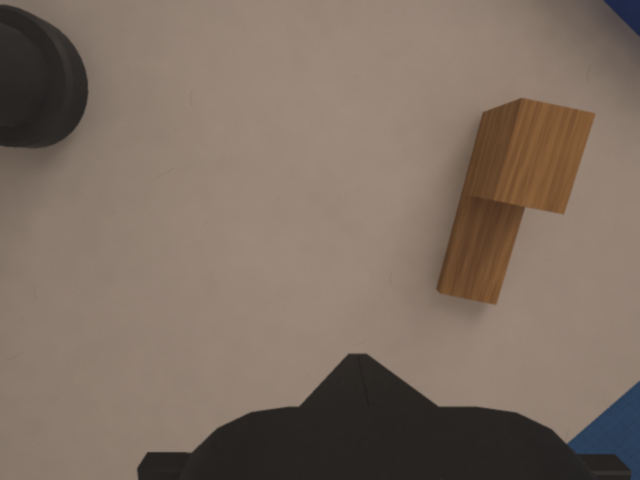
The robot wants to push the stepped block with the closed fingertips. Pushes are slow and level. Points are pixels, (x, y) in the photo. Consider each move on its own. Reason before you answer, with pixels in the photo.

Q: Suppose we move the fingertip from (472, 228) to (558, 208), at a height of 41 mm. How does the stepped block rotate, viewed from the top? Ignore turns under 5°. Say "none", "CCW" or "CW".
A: Center of mass: (511, 178)
Looking along the push, its line passes 23 mm right of the center of mass.
Pushing on the right turns it counterclockwise.
Answer: CCW

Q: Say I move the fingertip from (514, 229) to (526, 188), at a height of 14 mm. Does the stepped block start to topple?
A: Center of mass: (511, 178)
The push is 14 mm up, and the edge of the base is 42 mm past the center of mass.
Tipping takes table friction over about 3.0, and most tables have less.
Answer: No.

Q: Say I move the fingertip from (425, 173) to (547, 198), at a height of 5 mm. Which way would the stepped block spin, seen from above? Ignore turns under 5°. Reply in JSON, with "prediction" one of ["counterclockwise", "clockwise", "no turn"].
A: Center of mass: (511, 178)
Looking along the push, its line passes 7 mm right of the center of mass.
Pushing on the right turns it counterclockwise.
Answer: {"prediction": "counterclockwise"}
